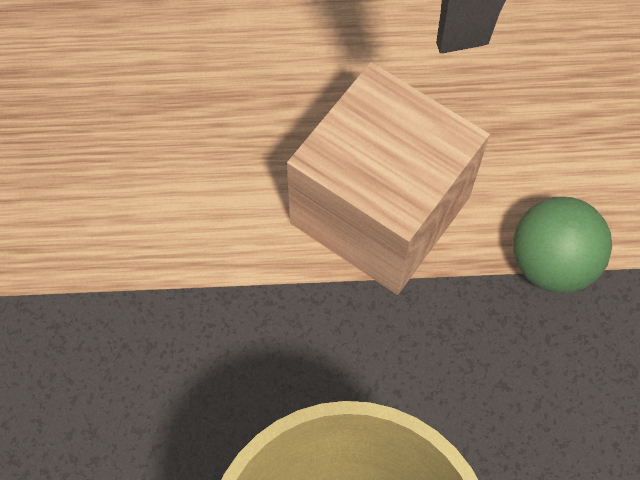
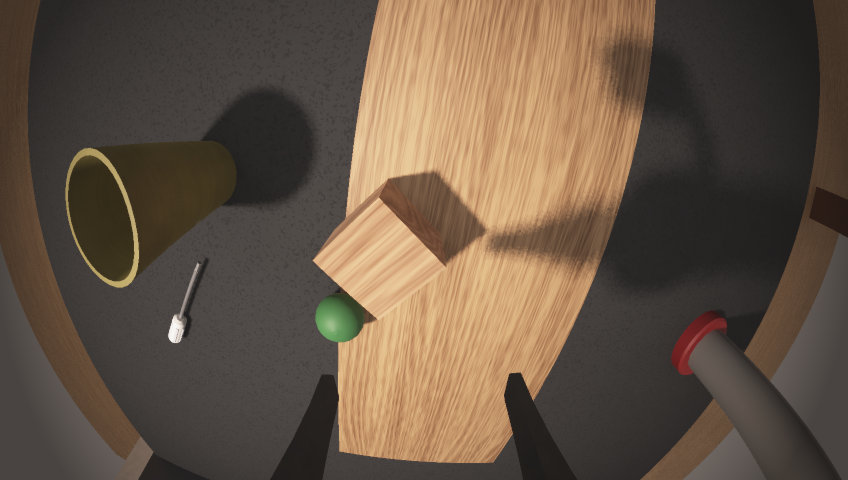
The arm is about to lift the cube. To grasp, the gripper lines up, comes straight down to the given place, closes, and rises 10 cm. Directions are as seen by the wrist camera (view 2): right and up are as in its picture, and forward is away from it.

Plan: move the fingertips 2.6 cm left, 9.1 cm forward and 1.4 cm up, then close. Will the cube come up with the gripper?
No

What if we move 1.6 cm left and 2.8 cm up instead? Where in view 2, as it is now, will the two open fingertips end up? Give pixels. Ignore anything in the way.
(291, 312) and (468, 314)

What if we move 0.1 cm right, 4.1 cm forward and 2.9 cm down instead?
(363, 400) and (485, 399)

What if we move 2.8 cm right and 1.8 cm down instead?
(412, 427) and (567, 413)

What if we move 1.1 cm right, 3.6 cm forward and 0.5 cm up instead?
(377, 345) and (511, 341)
